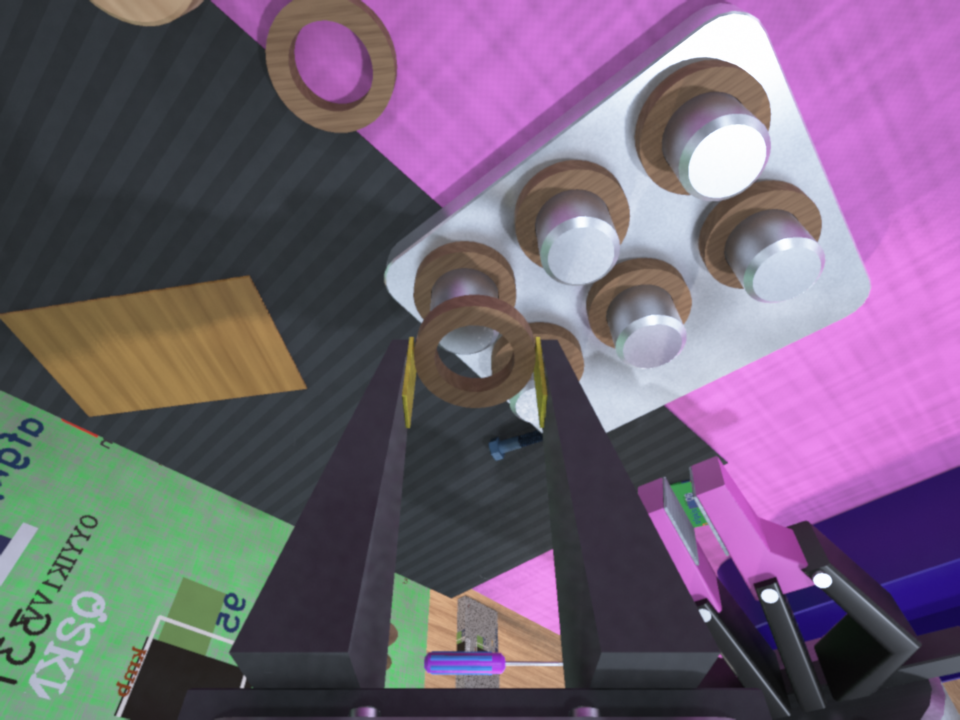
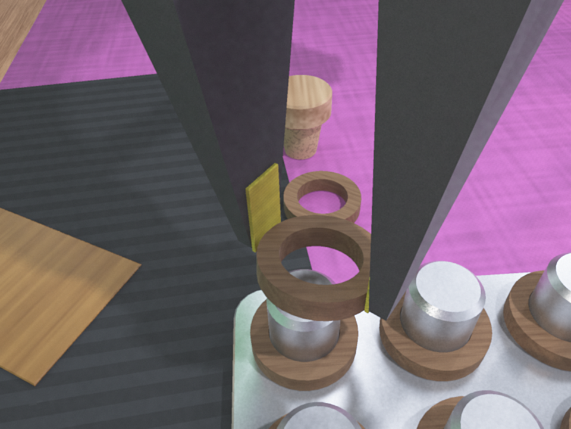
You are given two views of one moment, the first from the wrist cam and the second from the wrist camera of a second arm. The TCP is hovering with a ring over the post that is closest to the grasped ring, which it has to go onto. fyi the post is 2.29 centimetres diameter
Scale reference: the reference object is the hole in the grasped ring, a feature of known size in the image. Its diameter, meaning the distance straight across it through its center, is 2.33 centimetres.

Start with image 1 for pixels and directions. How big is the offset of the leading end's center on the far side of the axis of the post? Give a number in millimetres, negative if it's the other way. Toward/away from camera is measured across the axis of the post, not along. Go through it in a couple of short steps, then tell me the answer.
Image 1: leading end at (475, 346), post at (464, 331)
Image 2: leading end at (319, 273), post at (304, 294)
Let g be the gap along the axis, d the offset away from image 1's camera, and s the offset to the right in image 1
s ≈ 3.5 mm
In image 1 it looks 4.5 mm out along the axis: 0.62 g + 0.78 d - 0.01 s = 4.5
In image 2 it looks 6.0 mm out along the axis: 0.59 g - 0.66 d - 0.46 s = 6.0
Solving: g = 10.3 mm, d = -2.3 mm
Answer: -2.3

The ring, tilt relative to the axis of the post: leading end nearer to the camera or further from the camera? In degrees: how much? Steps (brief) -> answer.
If it were straight, the ring would be seen about 40° from end-on
It's seen about 32° from end-on
Its rear end leans 40 - 32 = 8° nearer to the camera, so its leading end points further from the camera
Answer: 8° further

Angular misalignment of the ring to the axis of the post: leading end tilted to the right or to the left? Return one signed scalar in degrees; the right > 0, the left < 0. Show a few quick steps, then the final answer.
Leading end at (475, 346)
10 mm back along its center line: (474, 365)
If it were straight, that would be at (475, 368)
The difference has a component of 1.0 px to the left
At about 3.47 px/mm, that's 1.0 / 3.47 = 0.3 mm
Its rear end leans asin(0.3 / 10) = 2° that way, so its leading end points to the right
Answer: 2

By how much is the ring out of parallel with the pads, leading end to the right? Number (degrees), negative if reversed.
1
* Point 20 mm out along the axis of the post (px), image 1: (463, 374)
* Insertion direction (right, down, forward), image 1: [0.00, -0.66, 0.75]
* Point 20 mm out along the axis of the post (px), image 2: (304, 250)
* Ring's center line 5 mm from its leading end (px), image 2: (320, 260)
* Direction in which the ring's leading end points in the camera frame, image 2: [-0.03, 0.79, 0.62]
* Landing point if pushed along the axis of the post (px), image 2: (318, 294)
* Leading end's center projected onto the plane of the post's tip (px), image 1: (475, 325)
